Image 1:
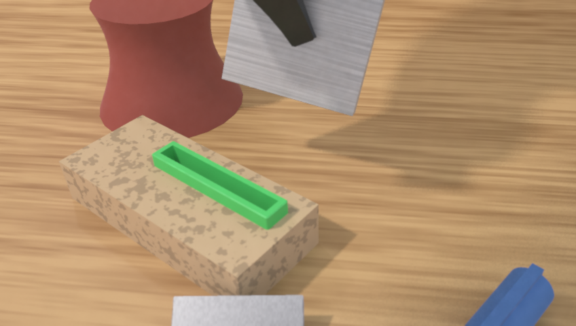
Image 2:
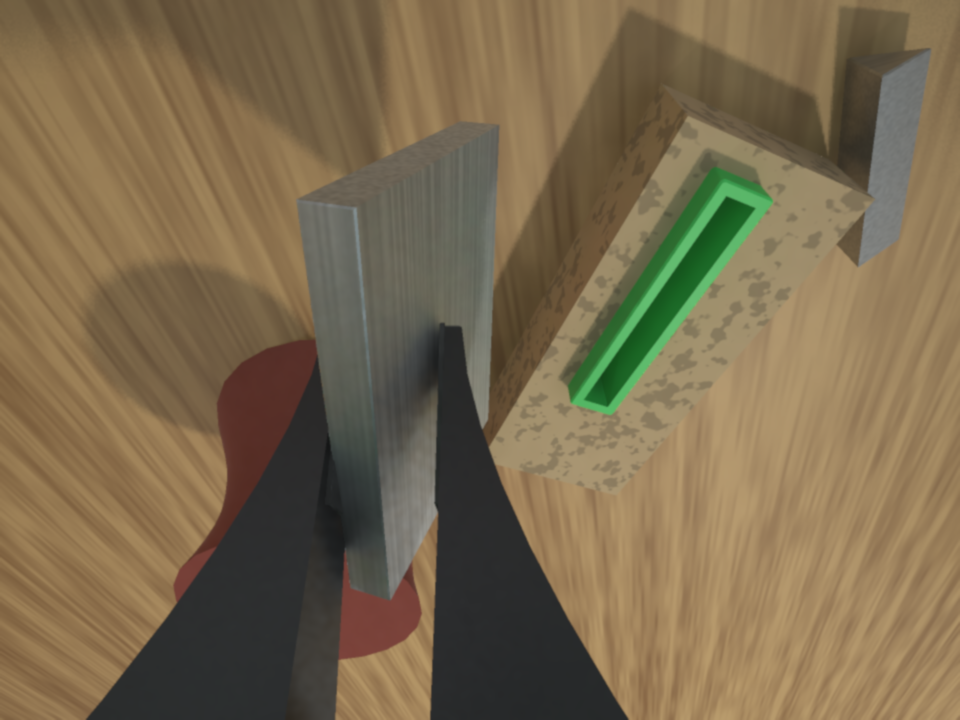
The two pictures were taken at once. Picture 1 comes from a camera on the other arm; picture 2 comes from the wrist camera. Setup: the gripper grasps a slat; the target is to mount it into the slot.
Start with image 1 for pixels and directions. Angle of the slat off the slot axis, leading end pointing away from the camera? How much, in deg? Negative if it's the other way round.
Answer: -14
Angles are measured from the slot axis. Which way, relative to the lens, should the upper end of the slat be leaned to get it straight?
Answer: Toward the lens
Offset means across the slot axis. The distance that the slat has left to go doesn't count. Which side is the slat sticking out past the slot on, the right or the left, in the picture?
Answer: right
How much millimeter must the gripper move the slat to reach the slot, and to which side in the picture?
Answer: 29 mm to the left
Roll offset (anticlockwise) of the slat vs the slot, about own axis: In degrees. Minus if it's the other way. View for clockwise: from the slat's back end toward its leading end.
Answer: 21
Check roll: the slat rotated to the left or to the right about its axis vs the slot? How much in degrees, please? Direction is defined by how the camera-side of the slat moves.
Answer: right, 21°
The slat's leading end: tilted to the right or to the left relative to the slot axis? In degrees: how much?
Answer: left, 15°
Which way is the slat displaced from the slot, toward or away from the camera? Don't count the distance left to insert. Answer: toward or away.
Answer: away
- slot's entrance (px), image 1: (215, 175)
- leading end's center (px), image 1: (287, 95)
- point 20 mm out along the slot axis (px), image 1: (208, 129)
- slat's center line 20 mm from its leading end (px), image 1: (298, 45)
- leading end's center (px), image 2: (476, 289)
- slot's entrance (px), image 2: (658, 316)
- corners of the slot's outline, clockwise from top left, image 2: (726, 195), (756, 208), (607, 407), (583, 400)
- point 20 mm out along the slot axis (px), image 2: (684, 381)
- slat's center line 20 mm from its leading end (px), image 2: (431, 344)
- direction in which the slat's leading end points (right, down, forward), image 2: [0.32, -0.49, 0.81]
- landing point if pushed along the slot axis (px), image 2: (476, 248)
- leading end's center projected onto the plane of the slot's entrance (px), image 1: (288, 125)
